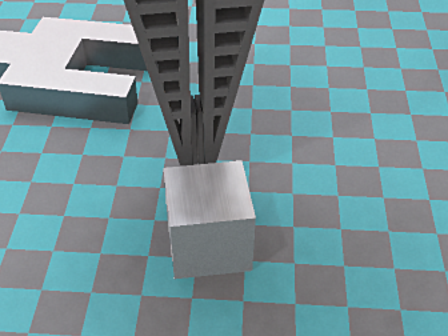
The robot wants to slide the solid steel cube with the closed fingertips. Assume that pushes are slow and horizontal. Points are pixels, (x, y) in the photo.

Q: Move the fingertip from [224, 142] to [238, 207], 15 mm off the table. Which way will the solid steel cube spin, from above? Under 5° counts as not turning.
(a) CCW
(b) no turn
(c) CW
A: c
